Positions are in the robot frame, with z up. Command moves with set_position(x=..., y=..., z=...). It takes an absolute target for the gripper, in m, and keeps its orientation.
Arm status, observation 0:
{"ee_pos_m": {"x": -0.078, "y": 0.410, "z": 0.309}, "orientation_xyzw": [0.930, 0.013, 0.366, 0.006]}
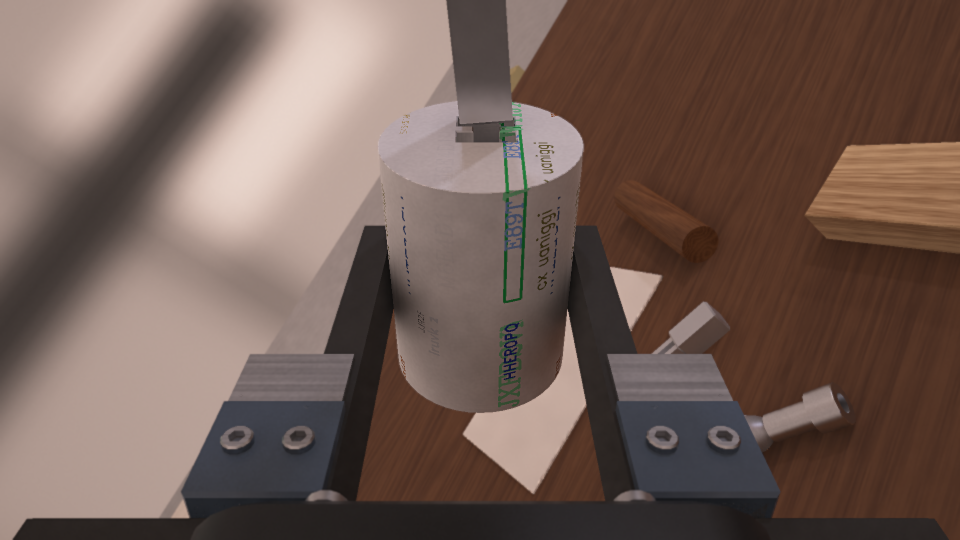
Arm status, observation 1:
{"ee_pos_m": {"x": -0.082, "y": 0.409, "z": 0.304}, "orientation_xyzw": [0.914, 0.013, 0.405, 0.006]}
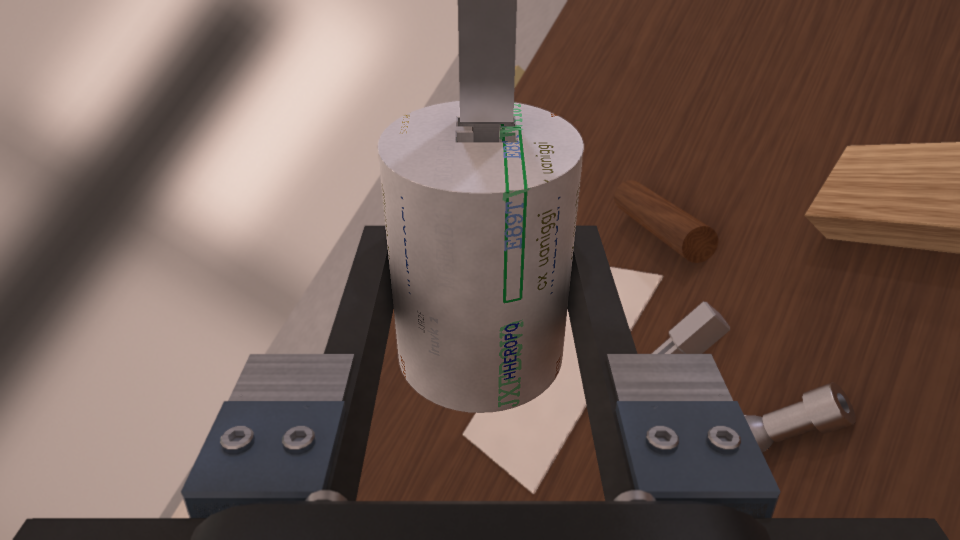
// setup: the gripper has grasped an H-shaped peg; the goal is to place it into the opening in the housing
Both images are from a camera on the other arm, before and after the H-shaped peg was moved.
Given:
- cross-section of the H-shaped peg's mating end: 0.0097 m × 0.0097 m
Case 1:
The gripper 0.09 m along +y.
set_position(x=-0.082, y=0.499, z=0.304)
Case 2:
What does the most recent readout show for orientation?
[0.914, 0.013, 0.405, 0.006]
